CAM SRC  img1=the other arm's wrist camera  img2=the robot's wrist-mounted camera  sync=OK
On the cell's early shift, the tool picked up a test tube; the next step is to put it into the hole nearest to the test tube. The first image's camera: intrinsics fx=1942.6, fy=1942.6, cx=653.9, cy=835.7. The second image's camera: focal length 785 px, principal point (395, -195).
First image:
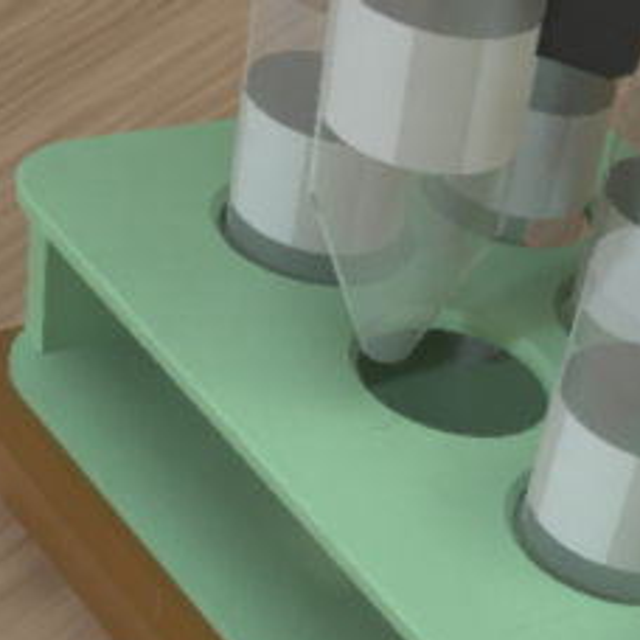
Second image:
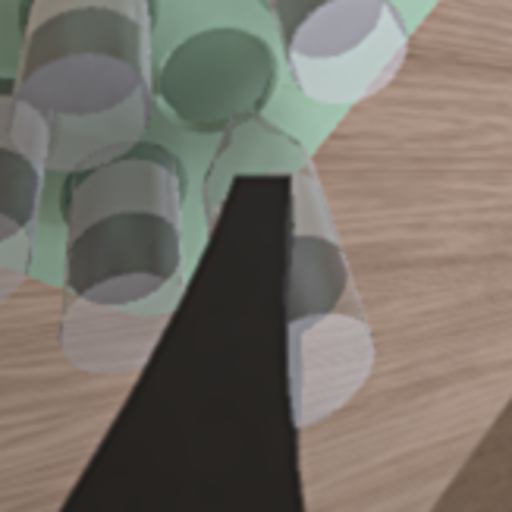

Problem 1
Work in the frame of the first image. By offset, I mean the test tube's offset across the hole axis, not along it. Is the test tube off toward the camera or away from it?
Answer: toward

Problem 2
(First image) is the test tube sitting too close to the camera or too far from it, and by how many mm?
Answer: too close to the camera, 2.5 mm

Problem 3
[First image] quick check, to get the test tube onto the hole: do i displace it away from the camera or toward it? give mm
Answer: away from the camera, 2.5 mm

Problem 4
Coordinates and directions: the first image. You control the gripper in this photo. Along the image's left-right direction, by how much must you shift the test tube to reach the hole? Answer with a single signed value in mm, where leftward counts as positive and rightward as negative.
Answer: -6.1 mm

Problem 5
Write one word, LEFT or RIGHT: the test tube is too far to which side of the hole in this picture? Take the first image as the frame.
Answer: LEFT

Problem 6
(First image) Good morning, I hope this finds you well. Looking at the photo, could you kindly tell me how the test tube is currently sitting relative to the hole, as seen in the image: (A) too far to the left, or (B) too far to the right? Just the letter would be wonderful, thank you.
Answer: A

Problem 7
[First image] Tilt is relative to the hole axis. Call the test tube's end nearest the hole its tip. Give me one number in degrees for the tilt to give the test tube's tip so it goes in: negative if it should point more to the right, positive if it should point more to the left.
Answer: +2°

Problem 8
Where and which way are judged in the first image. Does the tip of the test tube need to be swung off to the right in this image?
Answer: No.
